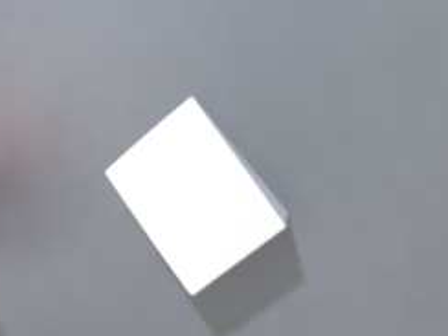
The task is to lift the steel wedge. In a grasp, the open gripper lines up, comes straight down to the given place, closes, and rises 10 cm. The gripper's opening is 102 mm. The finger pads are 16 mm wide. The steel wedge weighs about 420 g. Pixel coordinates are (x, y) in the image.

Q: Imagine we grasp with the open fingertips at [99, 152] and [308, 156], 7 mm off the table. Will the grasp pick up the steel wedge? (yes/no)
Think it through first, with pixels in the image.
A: Way in: clear.
The fingers overlap it by 7 mm from their tips.
They meet a corner or a slope.
That's too steep for friction to hold.
Answer: no
